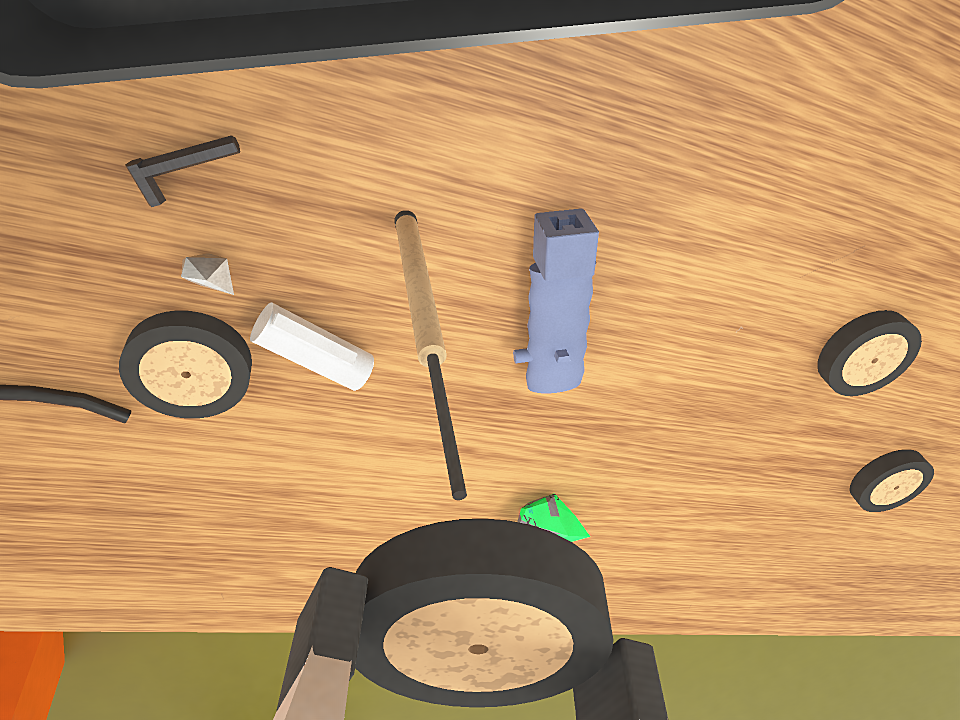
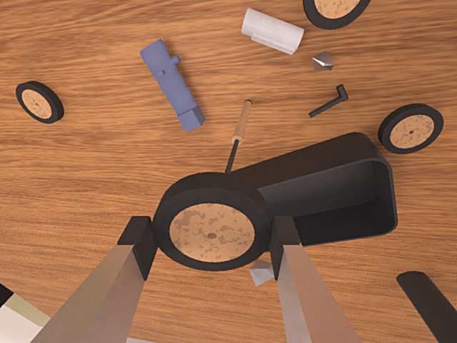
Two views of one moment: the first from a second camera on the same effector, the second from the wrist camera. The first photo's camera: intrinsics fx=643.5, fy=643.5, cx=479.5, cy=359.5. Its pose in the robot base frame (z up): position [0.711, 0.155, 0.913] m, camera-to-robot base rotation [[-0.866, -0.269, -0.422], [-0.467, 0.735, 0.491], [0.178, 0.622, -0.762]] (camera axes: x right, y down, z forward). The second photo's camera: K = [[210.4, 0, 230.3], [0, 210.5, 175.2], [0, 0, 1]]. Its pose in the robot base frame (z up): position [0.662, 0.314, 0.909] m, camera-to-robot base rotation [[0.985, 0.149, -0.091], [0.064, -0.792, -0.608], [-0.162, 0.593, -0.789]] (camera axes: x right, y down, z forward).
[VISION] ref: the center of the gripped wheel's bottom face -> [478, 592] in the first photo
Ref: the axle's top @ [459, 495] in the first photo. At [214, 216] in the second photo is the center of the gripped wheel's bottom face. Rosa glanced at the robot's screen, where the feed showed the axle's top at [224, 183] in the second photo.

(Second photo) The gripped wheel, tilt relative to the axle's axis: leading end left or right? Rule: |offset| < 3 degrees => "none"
Left
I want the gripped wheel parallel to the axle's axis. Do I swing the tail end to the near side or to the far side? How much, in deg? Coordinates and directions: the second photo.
Far side, 6 degrees
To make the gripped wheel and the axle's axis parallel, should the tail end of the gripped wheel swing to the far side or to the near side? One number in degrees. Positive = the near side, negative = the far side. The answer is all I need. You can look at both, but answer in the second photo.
-6
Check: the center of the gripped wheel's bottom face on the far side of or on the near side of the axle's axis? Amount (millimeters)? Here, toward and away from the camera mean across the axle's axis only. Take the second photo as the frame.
Near side, 0.1 mm
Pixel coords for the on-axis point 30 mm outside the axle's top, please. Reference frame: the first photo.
[486, 629]
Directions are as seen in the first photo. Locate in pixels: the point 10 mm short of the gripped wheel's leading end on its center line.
[478, 646]
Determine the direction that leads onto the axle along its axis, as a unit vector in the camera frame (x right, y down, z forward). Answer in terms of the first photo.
[-0.18, -0.62, 0.76]
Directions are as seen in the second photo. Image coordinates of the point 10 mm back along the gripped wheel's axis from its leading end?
[212, 234]
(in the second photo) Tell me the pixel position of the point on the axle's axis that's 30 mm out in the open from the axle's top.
[210, 230]
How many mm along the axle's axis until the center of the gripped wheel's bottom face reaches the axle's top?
22.8 mm
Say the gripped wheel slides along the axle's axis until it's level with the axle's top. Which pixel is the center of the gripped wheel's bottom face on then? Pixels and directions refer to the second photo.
[224, 183]
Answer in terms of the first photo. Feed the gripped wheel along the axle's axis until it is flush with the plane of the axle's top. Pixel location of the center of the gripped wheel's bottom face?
[459, 496]
